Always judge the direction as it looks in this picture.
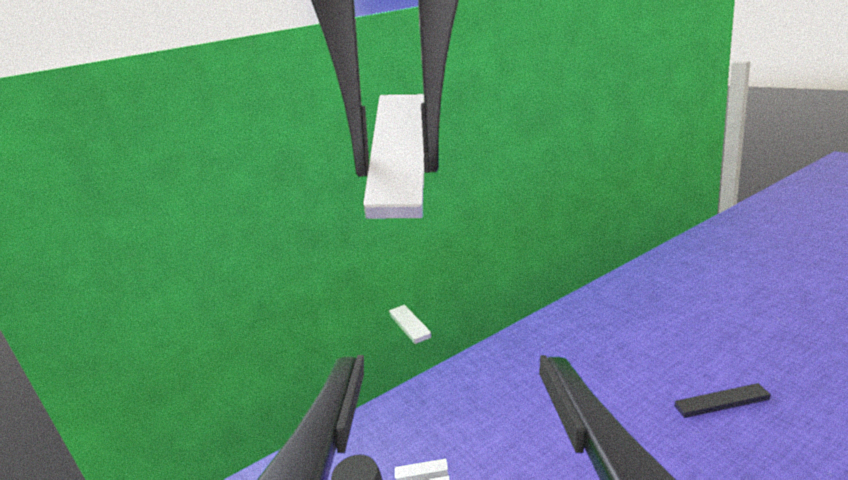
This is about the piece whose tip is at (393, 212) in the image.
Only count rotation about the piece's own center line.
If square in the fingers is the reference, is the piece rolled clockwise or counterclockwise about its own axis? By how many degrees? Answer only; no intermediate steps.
Counterclockwise, 2°
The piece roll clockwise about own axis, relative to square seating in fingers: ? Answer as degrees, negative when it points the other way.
-2
